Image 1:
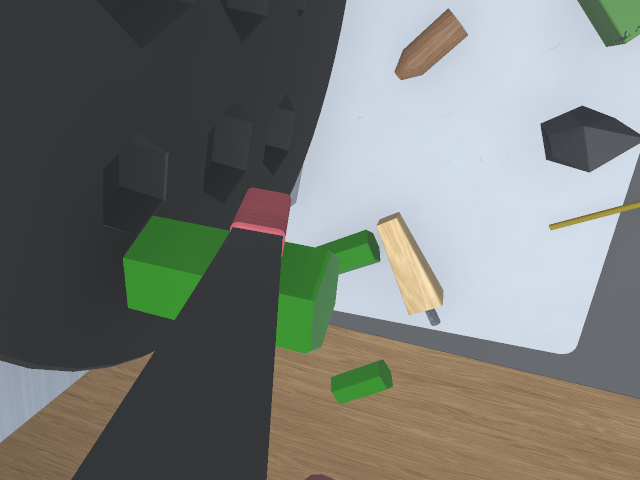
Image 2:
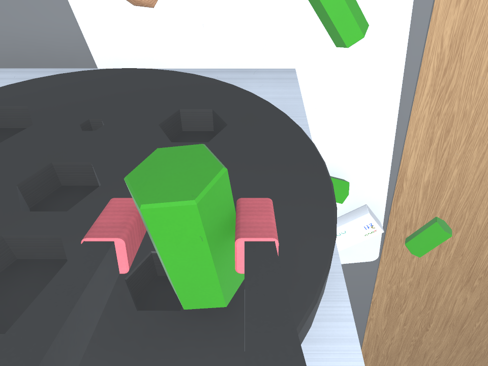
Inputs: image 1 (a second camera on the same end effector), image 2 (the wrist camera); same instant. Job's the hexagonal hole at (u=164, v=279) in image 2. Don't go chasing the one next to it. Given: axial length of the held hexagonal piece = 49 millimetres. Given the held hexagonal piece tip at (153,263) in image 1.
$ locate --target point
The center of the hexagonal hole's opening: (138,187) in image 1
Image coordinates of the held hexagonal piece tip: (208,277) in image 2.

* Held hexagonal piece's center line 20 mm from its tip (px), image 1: (220,278)
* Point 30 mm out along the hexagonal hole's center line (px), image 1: (238,218)
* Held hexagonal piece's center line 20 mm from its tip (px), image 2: (196,241)
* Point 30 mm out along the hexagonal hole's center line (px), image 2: (151,226)
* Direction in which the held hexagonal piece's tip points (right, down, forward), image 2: [0.12, 0.74, 0.66]
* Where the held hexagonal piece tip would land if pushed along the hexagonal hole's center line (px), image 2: (209,293)
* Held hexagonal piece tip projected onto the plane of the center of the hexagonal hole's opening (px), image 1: (122,252)
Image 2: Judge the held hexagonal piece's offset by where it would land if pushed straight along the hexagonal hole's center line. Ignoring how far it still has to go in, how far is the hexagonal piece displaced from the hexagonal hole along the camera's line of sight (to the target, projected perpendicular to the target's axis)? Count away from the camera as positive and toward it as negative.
-11 mm
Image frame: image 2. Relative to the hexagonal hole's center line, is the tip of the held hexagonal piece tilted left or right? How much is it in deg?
7° right
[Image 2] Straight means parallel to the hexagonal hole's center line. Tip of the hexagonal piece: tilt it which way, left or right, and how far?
7° to the left
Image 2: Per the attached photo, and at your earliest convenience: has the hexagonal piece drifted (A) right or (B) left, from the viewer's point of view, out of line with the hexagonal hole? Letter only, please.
A
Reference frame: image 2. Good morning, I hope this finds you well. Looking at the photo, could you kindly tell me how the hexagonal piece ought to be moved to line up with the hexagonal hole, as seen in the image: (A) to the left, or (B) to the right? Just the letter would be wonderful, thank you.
A
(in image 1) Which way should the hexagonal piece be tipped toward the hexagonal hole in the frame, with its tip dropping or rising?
rising
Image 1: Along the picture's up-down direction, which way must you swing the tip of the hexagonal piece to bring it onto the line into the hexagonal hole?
Upward
